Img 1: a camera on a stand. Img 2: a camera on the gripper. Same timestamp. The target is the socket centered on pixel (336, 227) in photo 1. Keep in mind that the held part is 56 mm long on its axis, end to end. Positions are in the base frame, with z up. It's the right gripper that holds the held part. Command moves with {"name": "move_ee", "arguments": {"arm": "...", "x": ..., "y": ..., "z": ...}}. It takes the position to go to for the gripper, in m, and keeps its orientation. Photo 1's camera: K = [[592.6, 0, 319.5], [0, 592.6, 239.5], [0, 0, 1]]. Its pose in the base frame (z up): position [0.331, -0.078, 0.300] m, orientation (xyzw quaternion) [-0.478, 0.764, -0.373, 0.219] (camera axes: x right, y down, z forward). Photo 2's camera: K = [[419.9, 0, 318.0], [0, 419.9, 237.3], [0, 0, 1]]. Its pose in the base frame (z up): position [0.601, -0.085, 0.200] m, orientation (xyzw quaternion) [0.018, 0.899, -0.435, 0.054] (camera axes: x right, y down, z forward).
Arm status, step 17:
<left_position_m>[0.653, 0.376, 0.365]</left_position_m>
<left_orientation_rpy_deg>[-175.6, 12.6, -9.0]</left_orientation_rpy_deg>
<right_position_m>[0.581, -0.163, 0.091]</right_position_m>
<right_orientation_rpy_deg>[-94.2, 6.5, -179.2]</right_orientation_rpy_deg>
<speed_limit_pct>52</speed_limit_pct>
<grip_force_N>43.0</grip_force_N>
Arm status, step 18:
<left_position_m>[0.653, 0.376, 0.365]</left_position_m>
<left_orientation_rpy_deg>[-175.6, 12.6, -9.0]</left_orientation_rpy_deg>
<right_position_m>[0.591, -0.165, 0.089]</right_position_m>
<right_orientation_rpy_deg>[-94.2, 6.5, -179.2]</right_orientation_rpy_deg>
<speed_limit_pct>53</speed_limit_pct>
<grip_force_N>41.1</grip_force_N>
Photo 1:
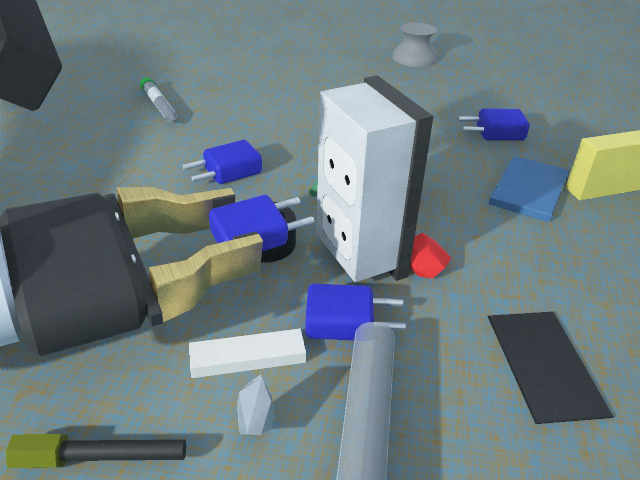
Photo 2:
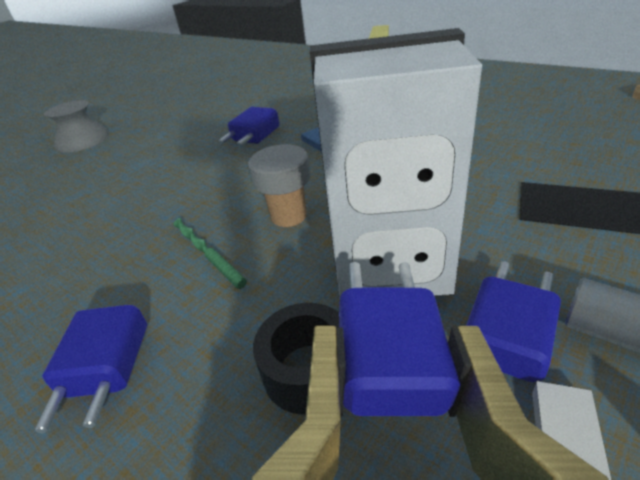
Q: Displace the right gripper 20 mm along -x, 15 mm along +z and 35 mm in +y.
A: {"name": "move_ee", "arguments": {"arm": "right", "x": 0.571, "y": -0.130, "z": 0.104}}

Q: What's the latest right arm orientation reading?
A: [-94.2, 6.5, -179.2]
